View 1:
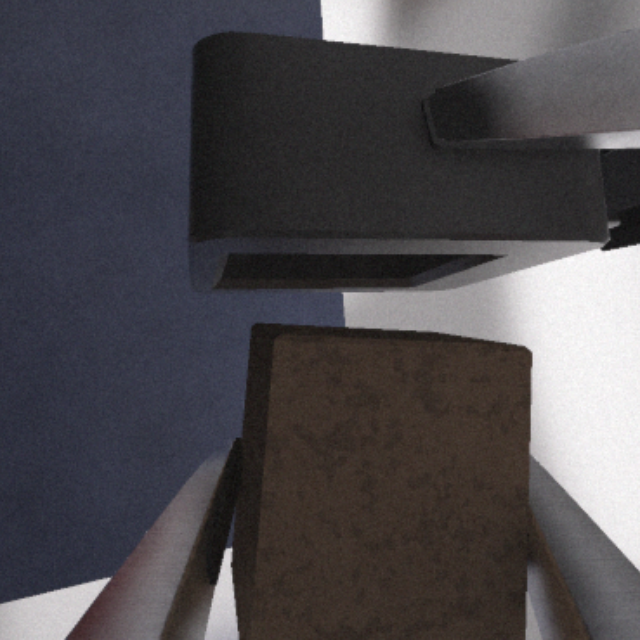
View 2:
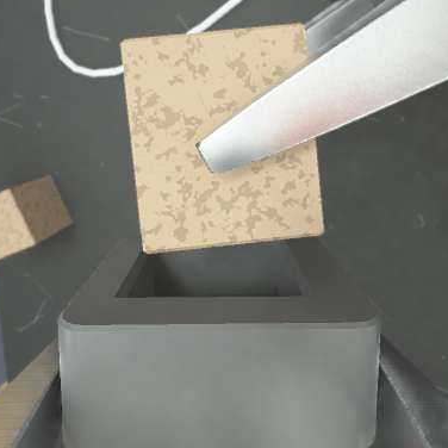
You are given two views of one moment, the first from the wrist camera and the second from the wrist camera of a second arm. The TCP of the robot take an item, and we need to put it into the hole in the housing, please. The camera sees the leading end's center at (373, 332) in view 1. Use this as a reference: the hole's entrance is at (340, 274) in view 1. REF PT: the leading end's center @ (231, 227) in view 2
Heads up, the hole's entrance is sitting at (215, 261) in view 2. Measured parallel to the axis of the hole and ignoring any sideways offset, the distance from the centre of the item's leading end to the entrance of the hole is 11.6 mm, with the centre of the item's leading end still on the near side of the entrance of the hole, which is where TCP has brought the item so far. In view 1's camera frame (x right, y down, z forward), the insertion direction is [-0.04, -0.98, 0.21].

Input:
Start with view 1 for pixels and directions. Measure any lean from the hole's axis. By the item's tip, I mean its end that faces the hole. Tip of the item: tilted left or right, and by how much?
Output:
Right by 6°
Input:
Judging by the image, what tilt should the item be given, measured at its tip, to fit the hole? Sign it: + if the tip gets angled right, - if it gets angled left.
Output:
-6°
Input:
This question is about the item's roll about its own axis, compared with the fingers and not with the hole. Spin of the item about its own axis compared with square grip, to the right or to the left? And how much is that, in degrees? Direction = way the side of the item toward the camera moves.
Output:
right, 14°
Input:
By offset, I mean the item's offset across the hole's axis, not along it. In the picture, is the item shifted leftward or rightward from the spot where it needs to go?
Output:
It's shifted rightward.
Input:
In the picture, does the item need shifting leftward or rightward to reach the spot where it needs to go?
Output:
It needs shifting leftward.
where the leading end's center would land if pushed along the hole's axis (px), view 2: (231, 267)
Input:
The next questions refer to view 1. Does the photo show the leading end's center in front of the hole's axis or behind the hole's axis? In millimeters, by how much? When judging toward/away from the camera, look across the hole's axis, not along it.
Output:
in front, 3.1 mm
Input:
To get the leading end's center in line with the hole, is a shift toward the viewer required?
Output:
no
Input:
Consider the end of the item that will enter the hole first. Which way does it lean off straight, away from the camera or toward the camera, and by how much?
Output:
Toward the camera, 5°
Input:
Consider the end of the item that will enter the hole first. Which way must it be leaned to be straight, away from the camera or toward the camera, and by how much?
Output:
Away from the camera, 5°
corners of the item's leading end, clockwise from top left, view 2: (169, 222), (289, 209), (319, 235), (148, 253)
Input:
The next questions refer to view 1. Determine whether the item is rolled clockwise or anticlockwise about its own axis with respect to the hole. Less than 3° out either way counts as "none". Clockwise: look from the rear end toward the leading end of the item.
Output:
none
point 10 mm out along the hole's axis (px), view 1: (342, 326)
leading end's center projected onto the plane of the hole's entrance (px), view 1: (370, 271)
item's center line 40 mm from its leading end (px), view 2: (217, 85)
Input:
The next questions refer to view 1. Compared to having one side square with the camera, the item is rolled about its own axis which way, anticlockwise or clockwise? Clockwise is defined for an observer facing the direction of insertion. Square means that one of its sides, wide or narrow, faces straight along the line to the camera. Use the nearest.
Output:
clockwise
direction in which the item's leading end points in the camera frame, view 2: [0.10, 0.99, 0.04]
